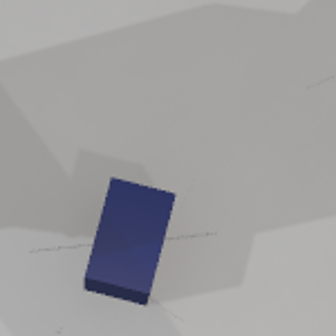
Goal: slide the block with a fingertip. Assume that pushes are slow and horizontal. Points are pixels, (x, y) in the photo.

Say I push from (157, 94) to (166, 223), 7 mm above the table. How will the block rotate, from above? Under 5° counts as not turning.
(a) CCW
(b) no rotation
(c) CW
c

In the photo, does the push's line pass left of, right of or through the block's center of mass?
Right of it

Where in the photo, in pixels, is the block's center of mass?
(129, 242)

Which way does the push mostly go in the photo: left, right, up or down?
down
